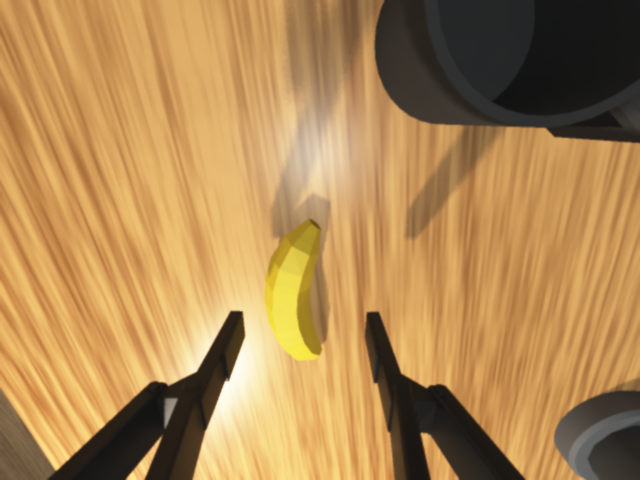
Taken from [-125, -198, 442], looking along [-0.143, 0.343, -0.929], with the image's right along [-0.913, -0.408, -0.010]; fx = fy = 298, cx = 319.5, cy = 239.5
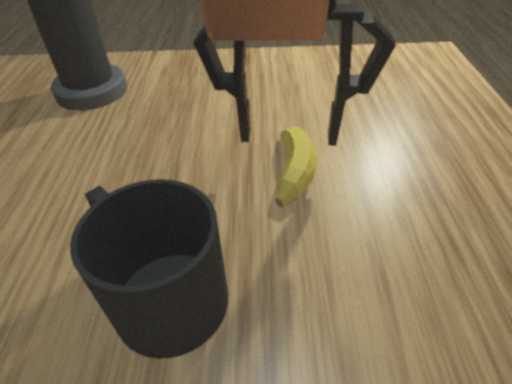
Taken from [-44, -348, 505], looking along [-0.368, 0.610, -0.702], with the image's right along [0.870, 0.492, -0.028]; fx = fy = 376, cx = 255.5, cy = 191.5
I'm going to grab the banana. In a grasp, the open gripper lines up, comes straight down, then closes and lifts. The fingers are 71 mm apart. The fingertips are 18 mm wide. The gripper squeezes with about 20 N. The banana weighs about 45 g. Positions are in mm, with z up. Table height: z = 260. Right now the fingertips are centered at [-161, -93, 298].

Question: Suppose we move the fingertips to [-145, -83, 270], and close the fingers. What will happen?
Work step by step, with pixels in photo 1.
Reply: Open fingertips: [228, 300] and [333, 301]
Their height above the table: 10 mm
Way in: clear.
The fingers overlap it by 16 mm from their tips.
Width at the pads: 29 mm
Once gripped, the pads press on it head-on.
Weight: about 45 g
Center of mass: [293, 300], 4 mm horizontally from the middle of where it's gripped
The pads can hold that.
Answer: It's held firmly, and lifts cleanly.
